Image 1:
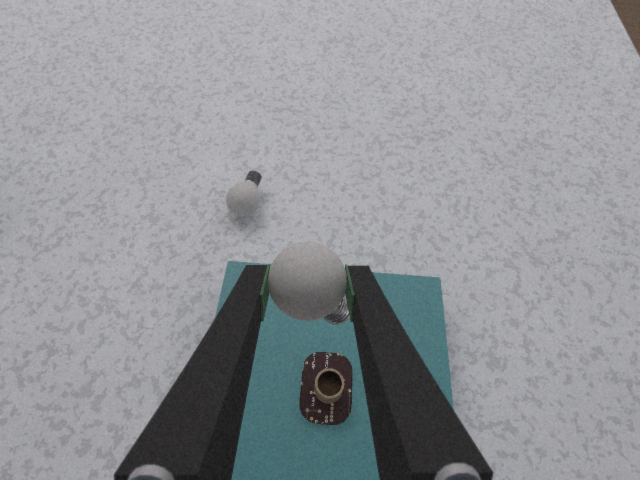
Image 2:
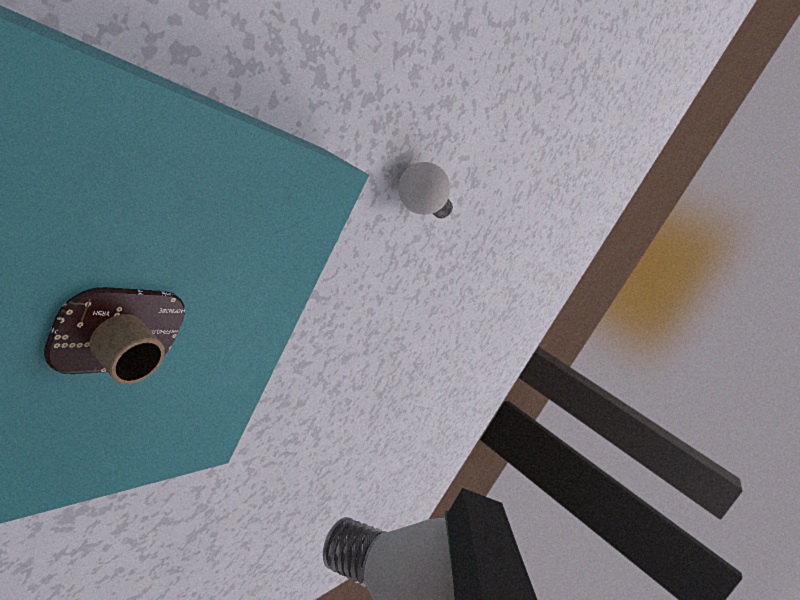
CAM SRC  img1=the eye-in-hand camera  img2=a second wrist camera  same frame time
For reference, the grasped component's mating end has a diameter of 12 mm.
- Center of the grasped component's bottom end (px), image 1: (338, 310)
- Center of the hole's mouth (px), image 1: (329, 383)
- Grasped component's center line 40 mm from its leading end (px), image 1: (289, 263)
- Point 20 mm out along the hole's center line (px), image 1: (331, 373)
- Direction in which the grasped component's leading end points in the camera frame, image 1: [0.41, 0.50, 0.76]
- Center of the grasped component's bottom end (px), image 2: (338, 542)
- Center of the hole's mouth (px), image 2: (138, 361)
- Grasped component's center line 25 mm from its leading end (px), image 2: (432, 583)
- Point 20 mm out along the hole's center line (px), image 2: (175, 404)
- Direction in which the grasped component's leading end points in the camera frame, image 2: [-0.83, -0.08, 0.55]
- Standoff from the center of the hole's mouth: 75.8 mm
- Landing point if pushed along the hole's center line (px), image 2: (169, 357)
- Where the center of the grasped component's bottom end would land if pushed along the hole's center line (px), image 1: (328, 365)
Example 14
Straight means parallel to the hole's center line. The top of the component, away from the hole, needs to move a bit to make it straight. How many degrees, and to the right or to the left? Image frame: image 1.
25.8° to the right
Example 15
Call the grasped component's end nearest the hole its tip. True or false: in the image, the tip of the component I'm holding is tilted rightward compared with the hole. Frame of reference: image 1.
True
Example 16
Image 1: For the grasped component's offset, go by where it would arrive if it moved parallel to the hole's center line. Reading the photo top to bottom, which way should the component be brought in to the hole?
Toward the bottom
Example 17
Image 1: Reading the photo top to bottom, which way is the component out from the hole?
Toward the top
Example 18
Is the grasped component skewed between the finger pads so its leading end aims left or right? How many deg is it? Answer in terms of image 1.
Right, 25.8°
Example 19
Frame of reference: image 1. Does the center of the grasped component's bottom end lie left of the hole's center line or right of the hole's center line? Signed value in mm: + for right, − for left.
-0.4
